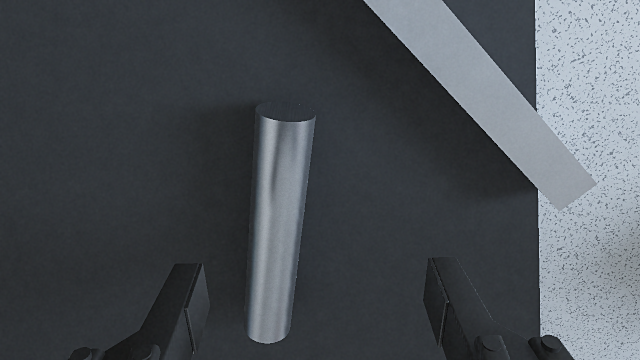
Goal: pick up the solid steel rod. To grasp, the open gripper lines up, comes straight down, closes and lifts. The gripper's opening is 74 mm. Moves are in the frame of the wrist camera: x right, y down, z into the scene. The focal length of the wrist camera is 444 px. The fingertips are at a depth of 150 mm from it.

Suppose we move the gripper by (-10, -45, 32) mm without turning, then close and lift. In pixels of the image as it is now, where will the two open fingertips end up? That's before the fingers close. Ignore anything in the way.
(203, 156) and (383, 152)

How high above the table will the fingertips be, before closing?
8 mm

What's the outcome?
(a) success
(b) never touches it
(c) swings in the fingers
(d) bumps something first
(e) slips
a

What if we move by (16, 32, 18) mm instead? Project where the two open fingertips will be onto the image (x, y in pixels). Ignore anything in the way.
(262, 358) and (457, 353)

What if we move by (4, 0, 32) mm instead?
(237, 266) and (416, 261)

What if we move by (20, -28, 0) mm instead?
(266, 202) and (484, 197)
